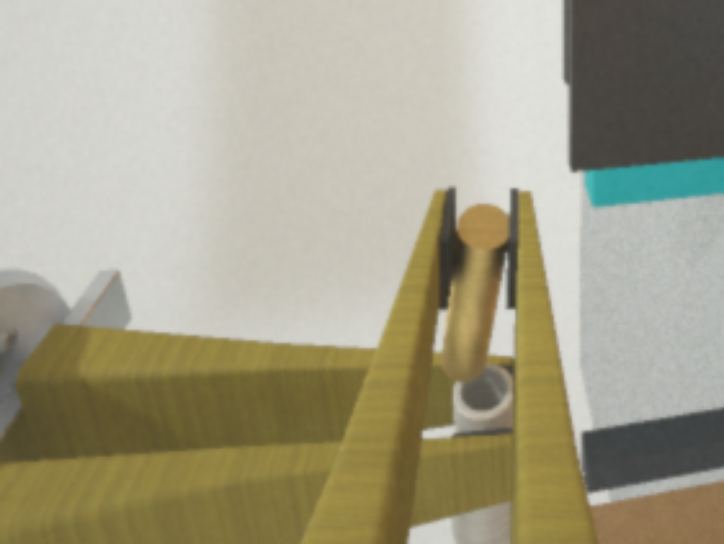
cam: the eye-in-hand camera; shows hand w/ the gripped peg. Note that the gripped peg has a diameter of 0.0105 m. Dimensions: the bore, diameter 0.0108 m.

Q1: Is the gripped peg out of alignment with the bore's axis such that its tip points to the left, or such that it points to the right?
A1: Left
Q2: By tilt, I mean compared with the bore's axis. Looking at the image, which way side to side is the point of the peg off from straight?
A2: Left
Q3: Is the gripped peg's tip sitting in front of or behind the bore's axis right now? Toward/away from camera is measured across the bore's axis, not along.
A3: Behind
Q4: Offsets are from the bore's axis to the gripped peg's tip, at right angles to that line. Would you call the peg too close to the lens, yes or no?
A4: No
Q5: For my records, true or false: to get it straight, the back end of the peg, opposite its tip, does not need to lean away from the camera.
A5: False
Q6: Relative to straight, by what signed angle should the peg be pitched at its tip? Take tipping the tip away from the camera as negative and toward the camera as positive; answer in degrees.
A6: +13.2°
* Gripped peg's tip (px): (464, 359)
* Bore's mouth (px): (484, 389)
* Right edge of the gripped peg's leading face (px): (487, 357)
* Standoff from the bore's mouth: 7.1 mm
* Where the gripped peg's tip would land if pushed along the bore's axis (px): (464, 381)
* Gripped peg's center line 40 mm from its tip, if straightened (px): (461, 216)
